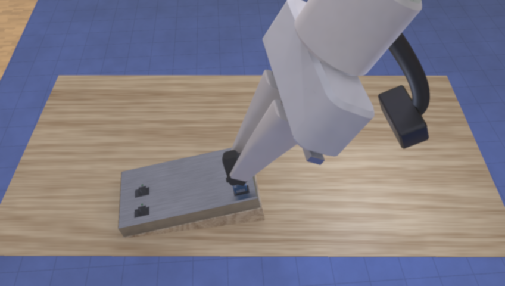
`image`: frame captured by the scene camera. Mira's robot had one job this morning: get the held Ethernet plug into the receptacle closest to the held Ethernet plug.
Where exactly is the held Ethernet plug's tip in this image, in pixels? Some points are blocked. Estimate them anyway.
(240, 189)

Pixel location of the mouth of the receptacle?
(241, 190)

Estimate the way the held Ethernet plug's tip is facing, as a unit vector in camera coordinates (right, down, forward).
[0.16, 0.65, 0.74]

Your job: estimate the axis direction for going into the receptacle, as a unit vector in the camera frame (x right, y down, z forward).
[0.16, 0.65, 0.74]

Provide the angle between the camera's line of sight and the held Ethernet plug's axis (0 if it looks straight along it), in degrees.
37.0 deg

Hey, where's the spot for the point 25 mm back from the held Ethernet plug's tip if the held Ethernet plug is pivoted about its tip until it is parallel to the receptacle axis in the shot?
(235, 173)

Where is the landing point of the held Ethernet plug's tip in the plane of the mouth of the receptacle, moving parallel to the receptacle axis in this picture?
(240, 190)

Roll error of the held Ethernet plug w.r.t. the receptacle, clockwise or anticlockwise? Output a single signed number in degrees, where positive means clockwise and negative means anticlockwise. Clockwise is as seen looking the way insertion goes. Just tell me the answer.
-1.1

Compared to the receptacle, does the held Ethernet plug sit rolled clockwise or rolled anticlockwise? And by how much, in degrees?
anticlockwise, 1.1 deg

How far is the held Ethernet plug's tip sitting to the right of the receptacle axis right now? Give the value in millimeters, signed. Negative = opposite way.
-0.3
